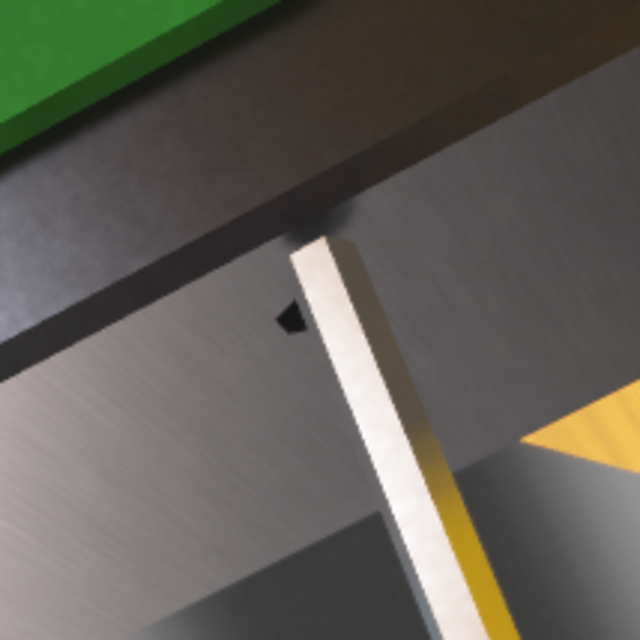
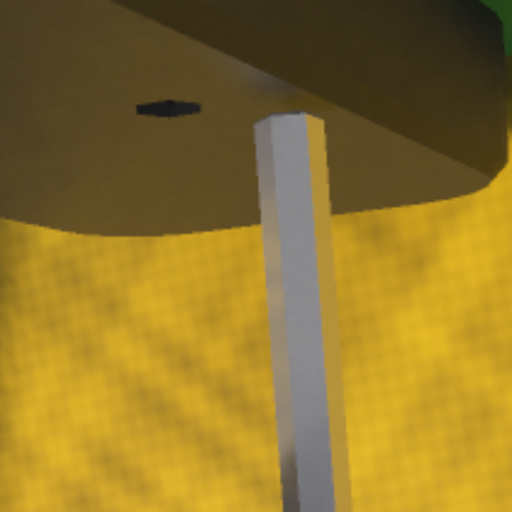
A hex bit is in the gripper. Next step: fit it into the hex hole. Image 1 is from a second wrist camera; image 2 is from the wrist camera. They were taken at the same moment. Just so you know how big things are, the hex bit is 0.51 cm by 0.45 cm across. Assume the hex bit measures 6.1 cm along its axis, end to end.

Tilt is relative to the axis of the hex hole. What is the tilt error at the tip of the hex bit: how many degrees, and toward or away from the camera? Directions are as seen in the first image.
2° away from the camera

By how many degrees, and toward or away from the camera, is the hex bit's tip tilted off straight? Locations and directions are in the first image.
2 degrees, away from the camera.

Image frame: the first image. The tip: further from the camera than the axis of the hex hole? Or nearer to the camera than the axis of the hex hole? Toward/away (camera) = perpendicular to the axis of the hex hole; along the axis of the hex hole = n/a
nearer

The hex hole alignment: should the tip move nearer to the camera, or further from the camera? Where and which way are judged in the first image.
further
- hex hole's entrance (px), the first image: x=311, y=311
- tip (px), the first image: x=319, y=256
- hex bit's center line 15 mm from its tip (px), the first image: x=397, y=447
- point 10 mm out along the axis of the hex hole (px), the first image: x=362, y=432
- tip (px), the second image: x=288, y=118
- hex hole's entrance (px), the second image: x=168, y=109
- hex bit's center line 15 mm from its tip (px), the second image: x=303, y=322
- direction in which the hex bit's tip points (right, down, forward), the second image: [-0.07, -1.00, -0.03]
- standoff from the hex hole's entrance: 1 mm
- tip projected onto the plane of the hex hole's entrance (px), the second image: x=287, y=101
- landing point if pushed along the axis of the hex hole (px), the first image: x=312, y=240

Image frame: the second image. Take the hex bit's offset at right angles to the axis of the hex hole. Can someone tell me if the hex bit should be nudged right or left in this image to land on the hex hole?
It should be nudged left.
